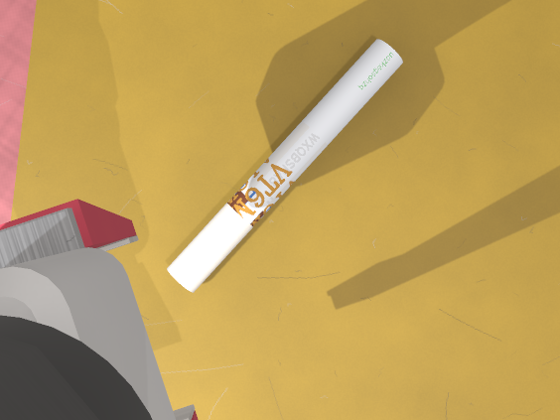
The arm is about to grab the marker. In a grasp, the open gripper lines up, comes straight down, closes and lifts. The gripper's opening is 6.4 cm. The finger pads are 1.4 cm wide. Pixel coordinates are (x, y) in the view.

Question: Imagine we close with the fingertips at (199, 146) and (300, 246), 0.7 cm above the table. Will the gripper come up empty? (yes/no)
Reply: no
